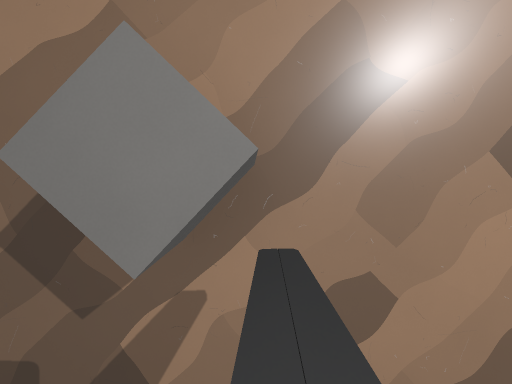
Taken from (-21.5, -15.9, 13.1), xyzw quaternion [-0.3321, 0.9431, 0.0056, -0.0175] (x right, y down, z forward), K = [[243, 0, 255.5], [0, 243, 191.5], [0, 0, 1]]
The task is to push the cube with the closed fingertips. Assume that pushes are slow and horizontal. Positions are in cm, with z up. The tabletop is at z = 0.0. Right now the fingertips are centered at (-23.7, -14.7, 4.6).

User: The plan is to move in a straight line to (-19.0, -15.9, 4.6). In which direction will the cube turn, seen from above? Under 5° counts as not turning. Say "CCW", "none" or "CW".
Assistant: CCW
